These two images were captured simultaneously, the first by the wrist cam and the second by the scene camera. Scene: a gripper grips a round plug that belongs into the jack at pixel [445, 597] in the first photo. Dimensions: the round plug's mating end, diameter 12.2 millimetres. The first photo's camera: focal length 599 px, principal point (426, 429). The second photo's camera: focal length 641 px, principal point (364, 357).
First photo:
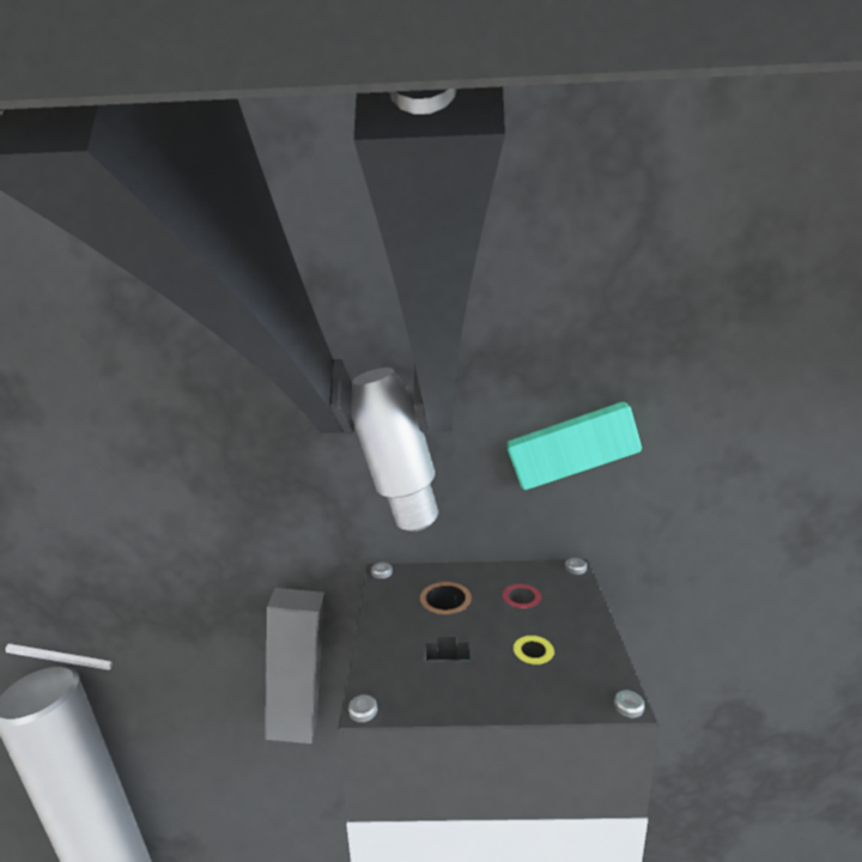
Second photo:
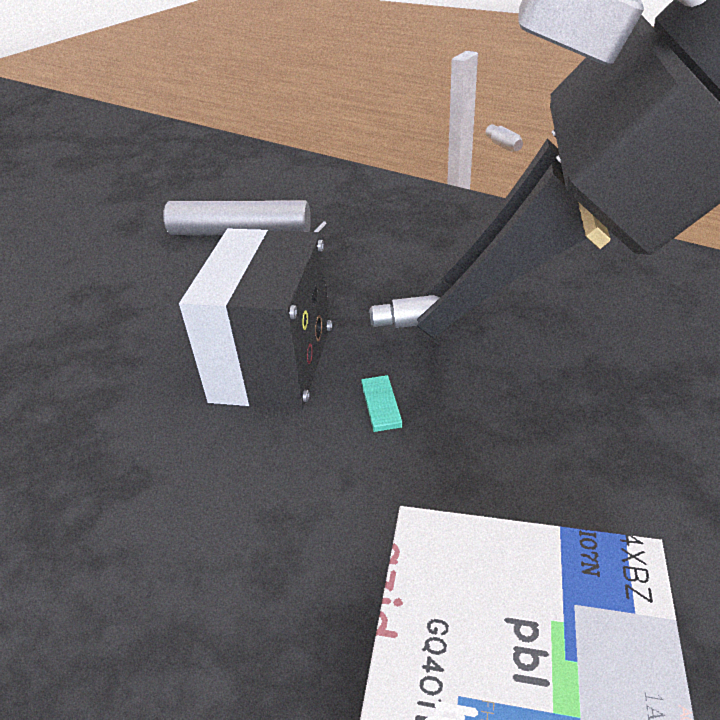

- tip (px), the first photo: (418, 522)
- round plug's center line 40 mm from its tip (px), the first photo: (378, 393)
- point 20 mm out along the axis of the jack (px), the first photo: (444, 541)
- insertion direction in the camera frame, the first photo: [0.03, 0.93, 0.36]
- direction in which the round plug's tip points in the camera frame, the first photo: [0.26, 0.89, 0.39]
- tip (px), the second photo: (370, 316)
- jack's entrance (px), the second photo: (318, 328)
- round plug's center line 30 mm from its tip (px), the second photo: (421, 310)
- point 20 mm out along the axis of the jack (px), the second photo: (352, 330)
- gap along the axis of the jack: 29.8 mm
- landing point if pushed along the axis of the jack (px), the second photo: (320, 313)
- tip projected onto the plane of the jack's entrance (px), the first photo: (422, 608)
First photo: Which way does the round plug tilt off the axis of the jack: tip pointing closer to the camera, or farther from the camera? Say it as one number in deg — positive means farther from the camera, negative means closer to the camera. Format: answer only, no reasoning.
2
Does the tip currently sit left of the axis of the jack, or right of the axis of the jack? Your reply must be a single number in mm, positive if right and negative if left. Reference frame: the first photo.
-7.2
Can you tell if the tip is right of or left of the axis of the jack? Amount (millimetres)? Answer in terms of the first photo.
left, 7.2 mm
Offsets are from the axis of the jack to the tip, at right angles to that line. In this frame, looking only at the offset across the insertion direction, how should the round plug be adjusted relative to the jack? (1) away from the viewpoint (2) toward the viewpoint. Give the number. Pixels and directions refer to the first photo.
1
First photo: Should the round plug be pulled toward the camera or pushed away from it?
pushed
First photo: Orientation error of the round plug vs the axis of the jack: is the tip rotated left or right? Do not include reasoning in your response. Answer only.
right
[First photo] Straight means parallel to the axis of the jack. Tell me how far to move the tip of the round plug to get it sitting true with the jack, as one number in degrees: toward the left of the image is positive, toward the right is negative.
13°
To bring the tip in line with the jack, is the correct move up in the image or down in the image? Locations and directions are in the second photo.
down
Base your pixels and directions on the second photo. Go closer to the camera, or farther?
Closer.
